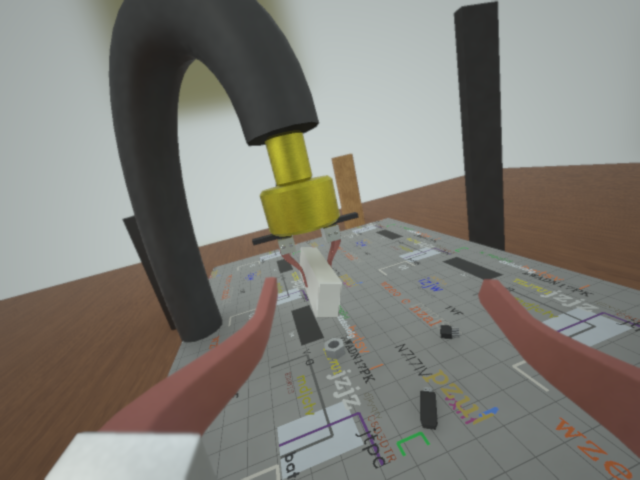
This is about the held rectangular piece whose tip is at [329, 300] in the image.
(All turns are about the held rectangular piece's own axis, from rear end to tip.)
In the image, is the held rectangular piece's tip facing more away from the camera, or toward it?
toward
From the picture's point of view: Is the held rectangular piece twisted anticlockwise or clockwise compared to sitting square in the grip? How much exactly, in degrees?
18 deg clockwise
